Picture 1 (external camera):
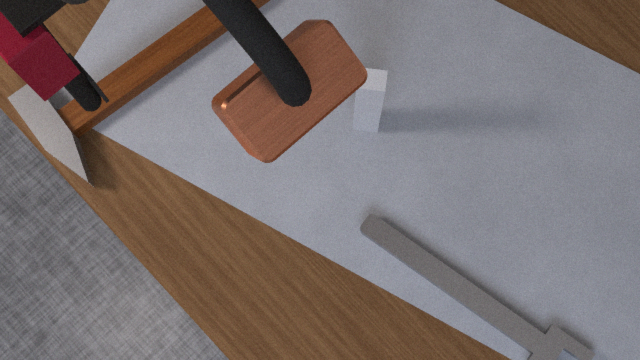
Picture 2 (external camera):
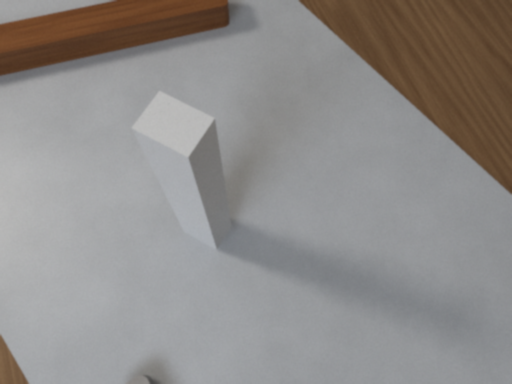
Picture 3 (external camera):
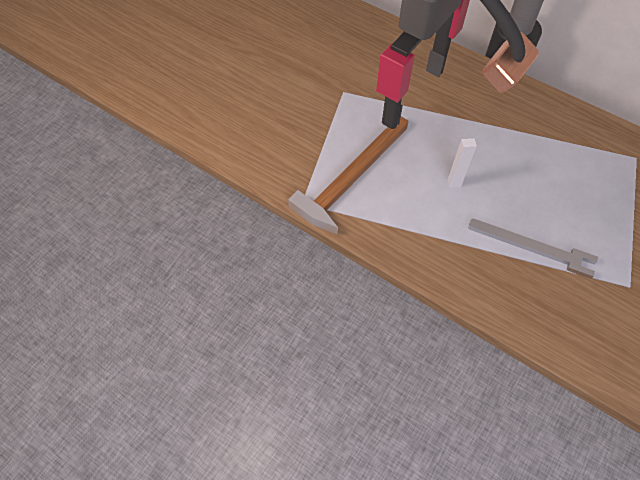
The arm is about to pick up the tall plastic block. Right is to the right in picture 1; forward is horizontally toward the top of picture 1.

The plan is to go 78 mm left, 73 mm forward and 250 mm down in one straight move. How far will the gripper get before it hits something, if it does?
About 266 mm
